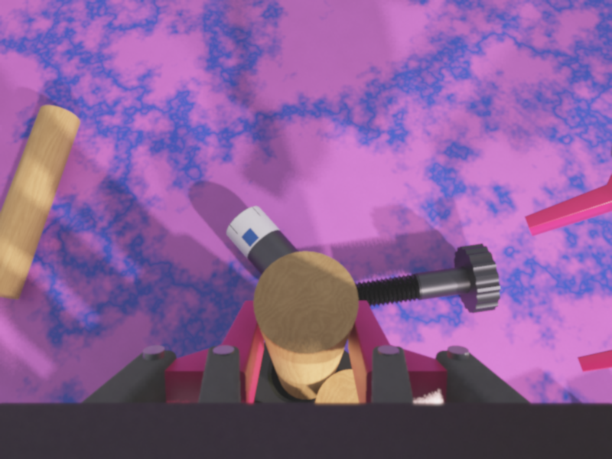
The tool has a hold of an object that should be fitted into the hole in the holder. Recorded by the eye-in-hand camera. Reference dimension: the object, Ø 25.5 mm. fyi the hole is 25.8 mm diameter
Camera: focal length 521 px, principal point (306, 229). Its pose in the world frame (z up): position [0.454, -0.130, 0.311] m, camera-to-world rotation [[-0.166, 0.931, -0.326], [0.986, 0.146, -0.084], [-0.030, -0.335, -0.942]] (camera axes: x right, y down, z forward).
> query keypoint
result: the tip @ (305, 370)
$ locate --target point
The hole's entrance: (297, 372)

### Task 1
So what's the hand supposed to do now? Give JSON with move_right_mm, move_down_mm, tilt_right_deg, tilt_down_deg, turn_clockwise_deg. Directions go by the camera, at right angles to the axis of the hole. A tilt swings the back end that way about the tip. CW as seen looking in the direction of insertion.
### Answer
{"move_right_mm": -4.9, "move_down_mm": -0.2, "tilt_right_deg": -6, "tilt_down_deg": 0, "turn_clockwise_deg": 0}
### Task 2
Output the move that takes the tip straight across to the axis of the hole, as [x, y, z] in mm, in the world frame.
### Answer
[0.6, -4.8, -0.4]
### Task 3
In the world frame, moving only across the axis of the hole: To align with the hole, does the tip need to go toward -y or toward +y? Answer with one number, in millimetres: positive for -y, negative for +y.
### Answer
4.8
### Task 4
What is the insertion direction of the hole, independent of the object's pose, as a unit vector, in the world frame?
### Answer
[0.04, 0.08, -1.00]
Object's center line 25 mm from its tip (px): (305, 362)
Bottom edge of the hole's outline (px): (297, 400)
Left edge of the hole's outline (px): (270, 372)
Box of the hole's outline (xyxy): [270, 345, 324, 400]
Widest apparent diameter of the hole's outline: 56 px
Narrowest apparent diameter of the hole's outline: 53 px
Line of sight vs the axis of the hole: 10°
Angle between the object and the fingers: 34°
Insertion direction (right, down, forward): [0.10, 0.38, 0.92]
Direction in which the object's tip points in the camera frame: [0.00, 0.39, 0.92]
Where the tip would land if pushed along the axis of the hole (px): (307, 372)
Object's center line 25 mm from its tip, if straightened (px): (300, 362)
